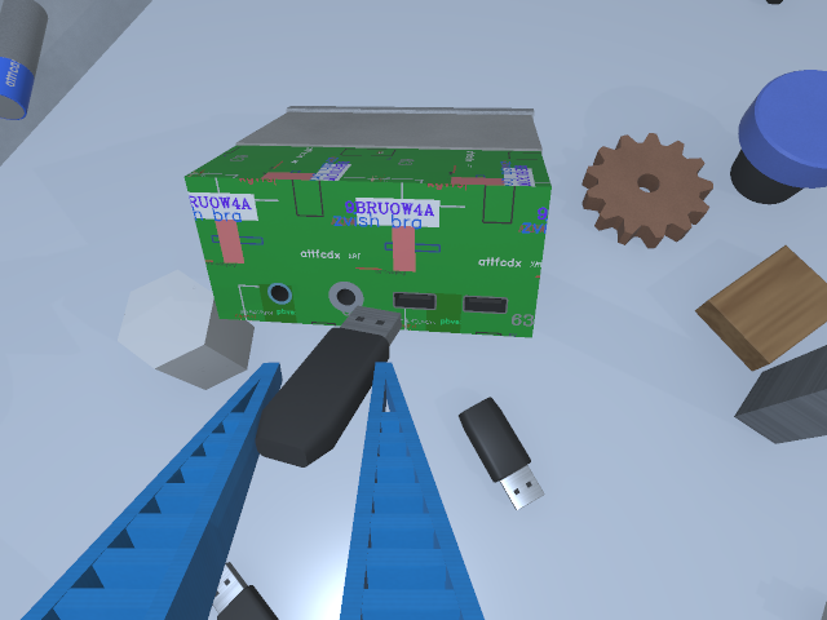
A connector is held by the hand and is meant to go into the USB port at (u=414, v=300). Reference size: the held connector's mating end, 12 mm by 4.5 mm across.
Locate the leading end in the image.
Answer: (379, 316)
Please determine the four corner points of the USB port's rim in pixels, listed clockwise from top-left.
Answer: (394, 292), (434, 295), (434, 308), (394, 306)
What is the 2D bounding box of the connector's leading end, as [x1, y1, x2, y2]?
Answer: [357, 304, 402, 327]
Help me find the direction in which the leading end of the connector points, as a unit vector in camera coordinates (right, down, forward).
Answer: [0.33, -0.51, 0.79]
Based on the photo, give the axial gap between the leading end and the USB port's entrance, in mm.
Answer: 25
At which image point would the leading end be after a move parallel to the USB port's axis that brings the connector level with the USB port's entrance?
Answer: (395, 270)
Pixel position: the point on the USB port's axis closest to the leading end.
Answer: (402, 349)
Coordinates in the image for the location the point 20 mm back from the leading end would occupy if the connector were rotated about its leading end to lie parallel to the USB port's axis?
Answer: (362, 364)
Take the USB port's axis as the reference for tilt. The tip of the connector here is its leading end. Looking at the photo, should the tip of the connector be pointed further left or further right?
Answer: It should be pointed further left.
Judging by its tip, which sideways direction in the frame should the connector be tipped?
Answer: Left
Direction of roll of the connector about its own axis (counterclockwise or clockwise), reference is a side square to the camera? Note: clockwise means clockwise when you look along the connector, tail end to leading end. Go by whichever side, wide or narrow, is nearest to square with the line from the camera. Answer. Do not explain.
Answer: counterclockwise
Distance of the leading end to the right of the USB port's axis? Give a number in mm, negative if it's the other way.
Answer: -8
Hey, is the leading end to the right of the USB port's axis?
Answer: no
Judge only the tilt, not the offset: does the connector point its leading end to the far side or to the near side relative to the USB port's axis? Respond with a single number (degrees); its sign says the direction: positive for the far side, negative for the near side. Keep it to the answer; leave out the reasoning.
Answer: -4
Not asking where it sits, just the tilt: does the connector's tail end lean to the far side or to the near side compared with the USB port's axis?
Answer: far side
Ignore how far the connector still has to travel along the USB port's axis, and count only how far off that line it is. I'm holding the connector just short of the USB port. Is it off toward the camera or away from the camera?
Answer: It's off toward the camera.
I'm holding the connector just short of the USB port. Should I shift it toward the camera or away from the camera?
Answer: I should shift it away from the camera.
